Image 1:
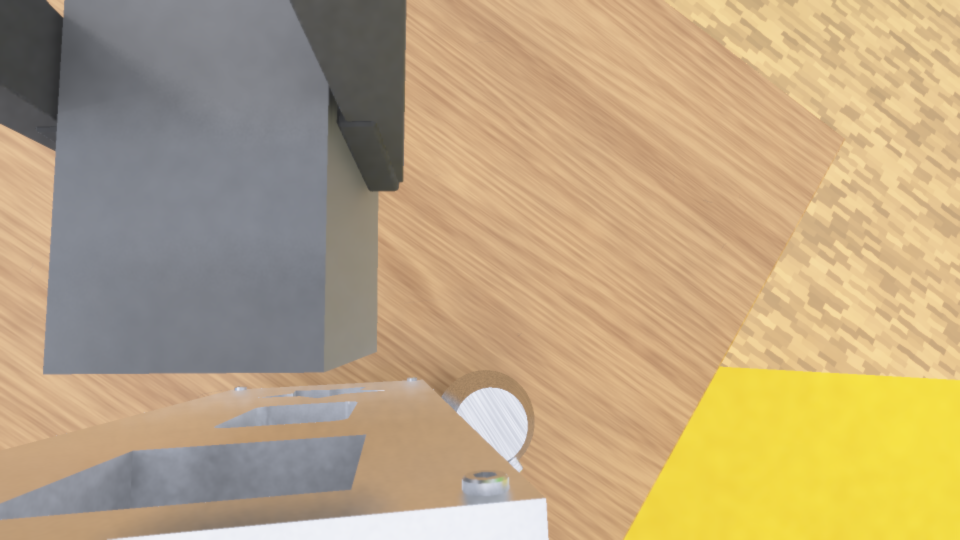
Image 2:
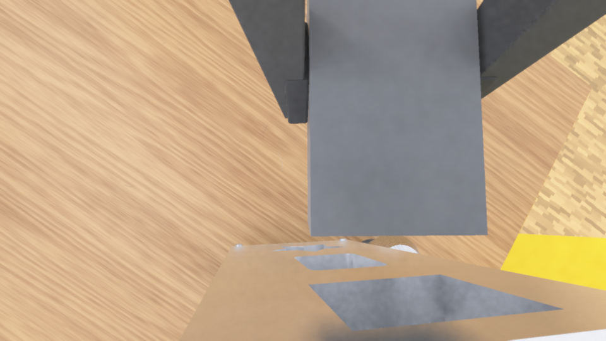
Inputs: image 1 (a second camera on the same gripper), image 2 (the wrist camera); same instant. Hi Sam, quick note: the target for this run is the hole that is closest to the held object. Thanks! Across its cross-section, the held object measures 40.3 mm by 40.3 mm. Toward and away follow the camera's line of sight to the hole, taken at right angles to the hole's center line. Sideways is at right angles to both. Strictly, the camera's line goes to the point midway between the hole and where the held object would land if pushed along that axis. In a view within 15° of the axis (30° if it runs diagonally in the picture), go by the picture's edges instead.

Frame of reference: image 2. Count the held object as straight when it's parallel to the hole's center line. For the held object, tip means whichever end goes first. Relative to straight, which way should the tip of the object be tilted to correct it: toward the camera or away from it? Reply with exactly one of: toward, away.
toward
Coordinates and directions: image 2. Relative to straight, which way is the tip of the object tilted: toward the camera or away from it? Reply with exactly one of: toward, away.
away
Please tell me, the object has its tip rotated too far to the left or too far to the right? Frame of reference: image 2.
Too far to the left.
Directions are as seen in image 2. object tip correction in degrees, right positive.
3
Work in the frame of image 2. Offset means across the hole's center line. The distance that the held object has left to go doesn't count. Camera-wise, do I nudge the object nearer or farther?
nearer
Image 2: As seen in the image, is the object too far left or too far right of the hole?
Too far left
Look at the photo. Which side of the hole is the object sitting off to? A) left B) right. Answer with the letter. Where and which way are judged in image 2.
A
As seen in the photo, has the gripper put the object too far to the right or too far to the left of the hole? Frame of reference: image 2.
It has put it too far to the left.
